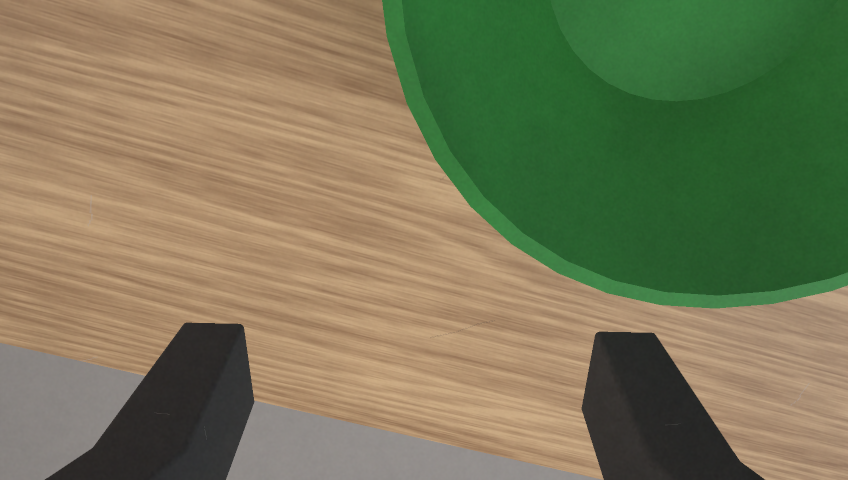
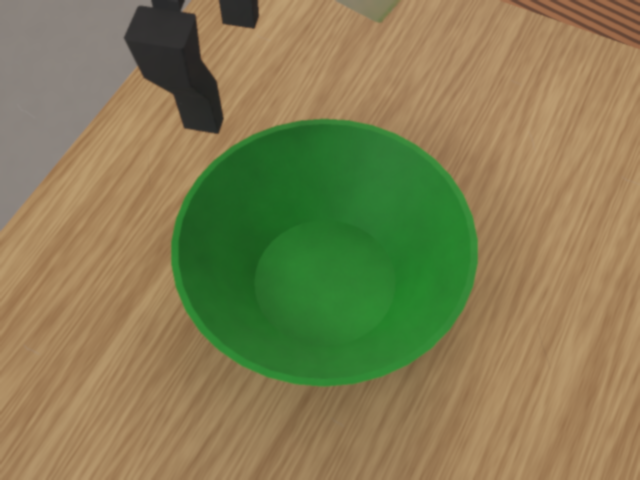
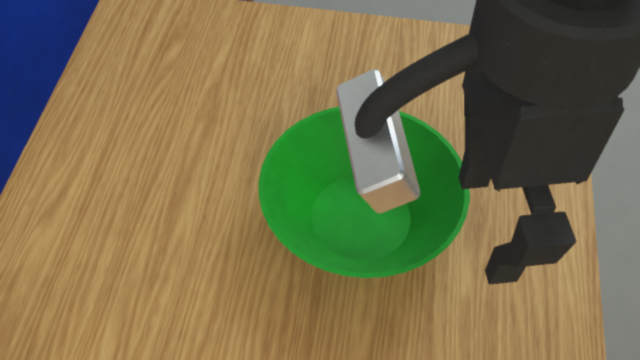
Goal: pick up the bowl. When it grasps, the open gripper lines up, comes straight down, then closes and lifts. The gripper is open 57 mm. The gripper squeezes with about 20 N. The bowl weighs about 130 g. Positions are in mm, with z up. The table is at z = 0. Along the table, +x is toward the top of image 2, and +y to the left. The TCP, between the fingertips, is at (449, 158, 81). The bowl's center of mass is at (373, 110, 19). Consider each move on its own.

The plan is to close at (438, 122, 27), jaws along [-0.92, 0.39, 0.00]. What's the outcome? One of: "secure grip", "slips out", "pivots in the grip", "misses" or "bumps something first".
pivots in the grip

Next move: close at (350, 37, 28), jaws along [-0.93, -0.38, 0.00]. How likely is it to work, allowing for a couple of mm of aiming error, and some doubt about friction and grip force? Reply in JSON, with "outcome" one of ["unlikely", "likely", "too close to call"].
{"outcome": "unlikely"}
